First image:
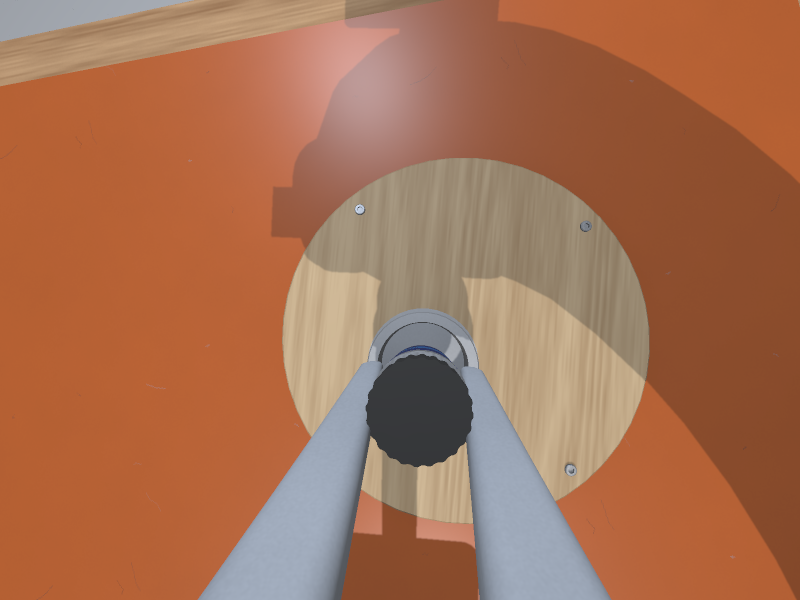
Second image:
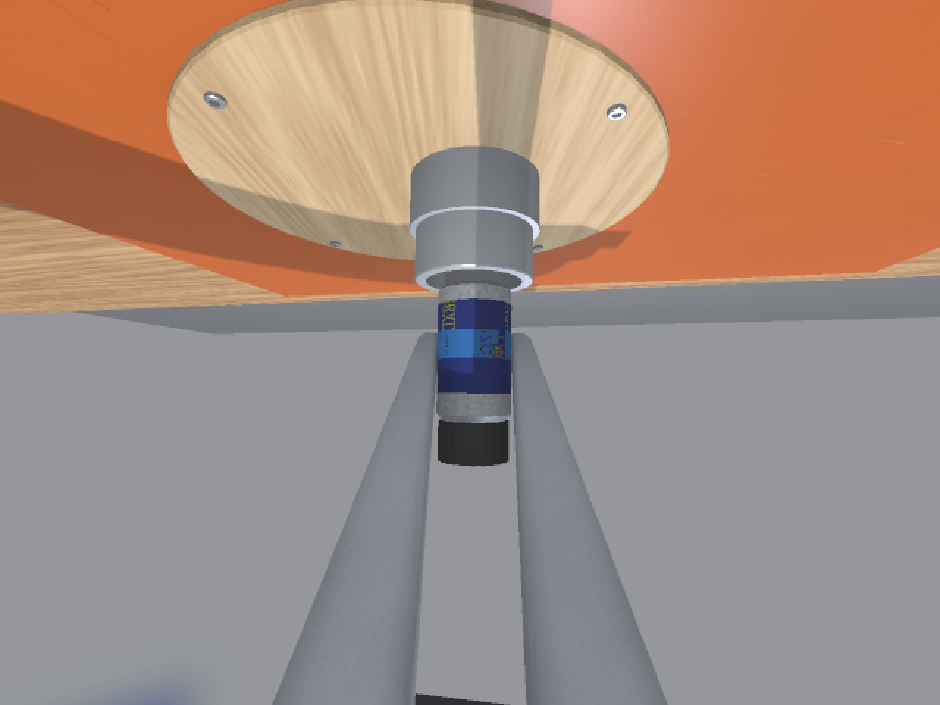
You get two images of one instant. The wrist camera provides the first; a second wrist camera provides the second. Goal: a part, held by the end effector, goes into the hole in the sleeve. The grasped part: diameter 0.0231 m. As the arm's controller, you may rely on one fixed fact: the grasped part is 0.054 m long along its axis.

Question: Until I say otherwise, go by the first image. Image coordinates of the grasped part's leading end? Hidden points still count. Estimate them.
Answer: (421, 379)

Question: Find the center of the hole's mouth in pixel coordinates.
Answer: (422, 367)

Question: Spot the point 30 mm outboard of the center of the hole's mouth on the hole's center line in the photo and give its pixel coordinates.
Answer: (422, 378)

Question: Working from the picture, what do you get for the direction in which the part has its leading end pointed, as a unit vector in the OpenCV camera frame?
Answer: [0.06, 0.07, 1.00]

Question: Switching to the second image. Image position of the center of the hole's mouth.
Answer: (473, 282)

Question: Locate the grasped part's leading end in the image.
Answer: (474, 286)

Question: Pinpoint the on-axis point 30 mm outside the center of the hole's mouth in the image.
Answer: (473, 374)

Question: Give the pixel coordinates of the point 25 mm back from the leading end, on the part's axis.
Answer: (474, 365)

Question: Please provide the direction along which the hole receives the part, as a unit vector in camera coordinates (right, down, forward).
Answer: [0.01, -1.00, 0.09]

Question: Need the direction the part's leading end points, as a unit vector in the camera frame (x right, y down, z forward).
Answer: [0.01, -1.00, 0.08]

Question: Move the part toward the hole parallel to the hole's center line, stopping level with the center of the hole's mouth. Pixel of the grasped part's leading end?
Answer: (474, 279)

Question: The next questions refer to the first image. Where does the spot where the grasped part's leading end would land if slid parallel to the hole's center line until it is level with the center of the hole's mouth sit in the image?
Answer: (421, 378)

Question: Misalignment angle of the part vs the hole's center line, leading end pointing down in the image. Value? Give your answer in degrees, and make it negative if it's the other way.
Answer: 0

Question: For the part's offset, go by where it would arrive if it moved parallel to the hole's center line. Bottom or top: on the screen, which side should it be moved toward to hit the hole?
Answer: top

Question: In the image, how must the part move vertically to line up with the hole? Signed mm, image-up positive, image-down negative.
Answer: +3.6 mm
